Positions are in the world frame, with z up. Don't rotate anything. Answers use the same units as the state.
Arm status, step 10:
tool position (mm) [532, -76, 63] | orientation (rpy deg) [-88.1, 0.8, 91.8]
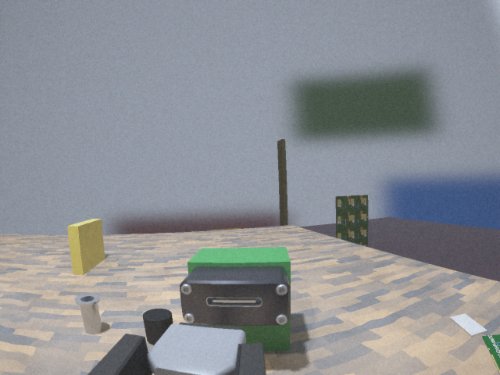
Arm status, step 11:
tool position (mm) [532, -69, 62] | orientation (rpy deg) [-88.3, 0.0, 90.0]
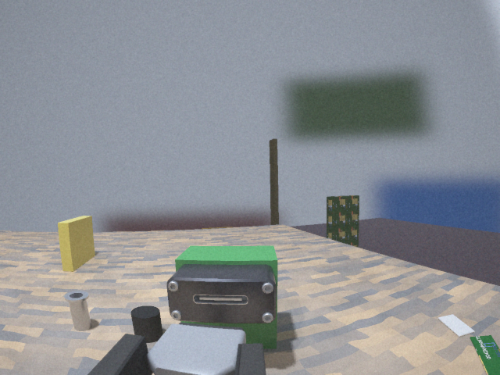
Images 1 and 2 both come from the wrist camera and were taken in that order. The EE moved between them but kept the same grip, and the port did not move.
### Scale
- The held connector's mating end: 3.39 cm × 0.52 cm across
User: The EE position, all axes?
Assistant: [532, -69, 62]
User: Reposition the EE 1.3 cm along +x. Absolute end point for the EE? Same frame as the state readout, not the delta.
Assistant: [545, -69, 62]
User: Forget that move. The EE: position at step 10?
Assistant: [532, -76, 63]
